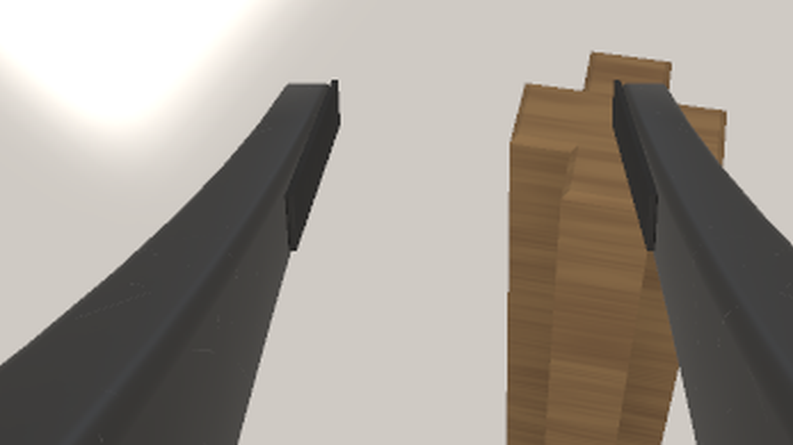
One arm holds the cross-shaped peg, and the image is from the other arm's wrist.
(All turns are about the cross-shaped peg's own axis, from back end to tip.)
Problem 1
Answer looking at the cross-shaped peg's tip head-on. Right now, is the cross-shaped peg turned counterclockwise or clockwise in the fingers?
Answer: Counterclockwise
